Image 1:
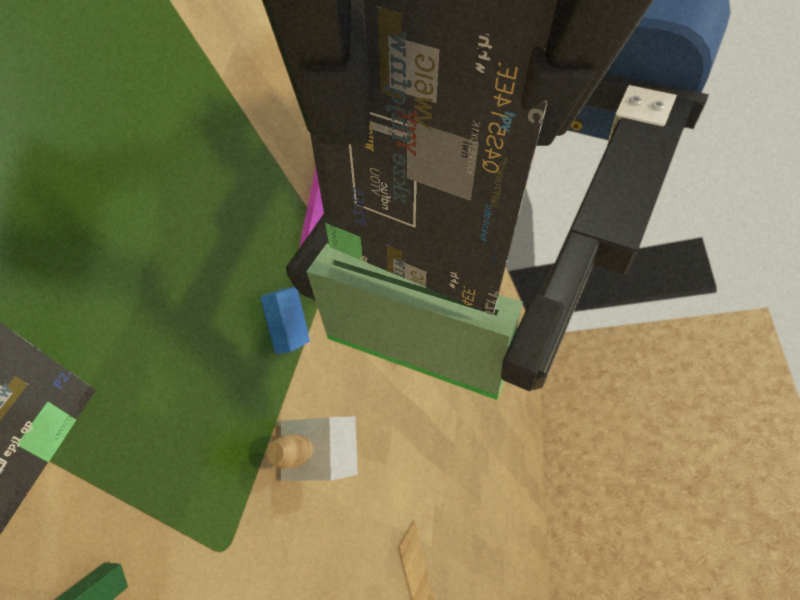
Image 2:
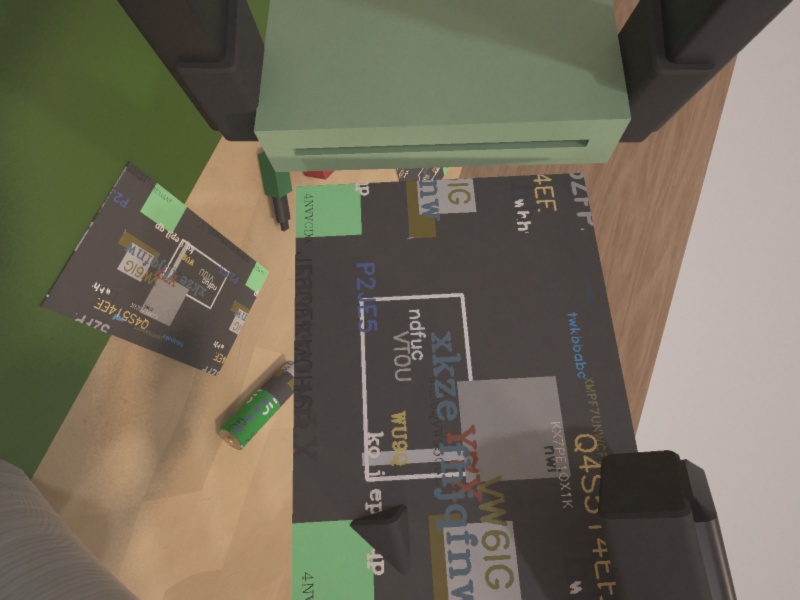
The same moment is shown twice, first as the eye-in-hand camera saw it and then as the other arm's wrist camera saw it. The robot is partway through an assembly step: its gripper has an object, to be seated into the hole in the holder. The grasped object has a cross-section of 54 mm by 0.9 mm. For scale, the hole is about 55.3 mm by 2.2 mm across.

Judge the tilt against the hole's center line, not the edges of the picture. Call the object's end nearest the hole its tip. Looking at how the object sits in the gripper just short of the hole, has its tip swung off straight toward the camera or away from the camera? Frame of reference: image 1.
Its tip has swung 2° away from the camera.

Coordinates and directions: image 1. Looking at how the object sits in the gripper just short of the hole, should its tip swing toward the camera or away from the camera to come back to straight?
Its tip should swing 2° toward the camera.
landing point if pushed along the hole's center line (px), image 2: [439, 154]
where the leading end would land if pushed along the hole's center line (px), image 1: [408, 291]
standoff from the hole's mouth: 6 mm
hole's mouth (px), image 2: [437, 147]
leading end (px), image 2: [440, 180]
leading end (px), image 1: [407, 278]
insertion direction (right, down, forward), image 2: [0.01, -0.95, 0.32]
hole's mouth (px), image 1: [410, 286]
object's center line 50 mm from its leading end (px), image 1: [409, 134]
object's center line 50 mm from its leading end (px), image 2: [465, 457]

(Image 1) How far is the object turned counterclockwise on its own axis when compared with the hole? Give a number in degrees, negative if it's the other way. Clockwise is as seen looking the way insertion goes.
-4

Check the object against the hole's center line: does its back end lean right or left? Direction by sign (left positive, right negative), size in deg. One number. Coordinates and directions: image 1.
-3

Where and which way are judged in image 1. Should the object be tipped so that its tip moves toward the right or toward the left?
Its tip should move toward the right.

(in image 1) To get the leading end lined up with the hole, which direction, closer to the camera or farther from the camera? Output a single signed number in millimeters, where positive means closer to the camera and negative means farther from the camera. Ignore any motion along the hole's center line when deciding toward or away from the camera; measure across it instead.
-2

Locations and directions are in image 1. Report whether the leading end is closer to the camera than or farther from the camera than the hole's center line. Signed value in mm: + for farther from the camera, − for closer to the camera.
-2
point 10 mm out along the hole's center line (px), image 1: [408, 264]

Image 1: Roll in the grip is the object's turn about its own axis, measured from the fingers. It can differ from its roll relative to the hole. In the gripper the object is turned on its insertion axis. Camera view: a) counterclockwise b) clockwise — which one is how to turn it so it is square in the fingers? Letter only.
a
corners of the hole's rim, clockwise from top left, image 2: [292, 148], [588, 139], [585, 146], [295, 155]
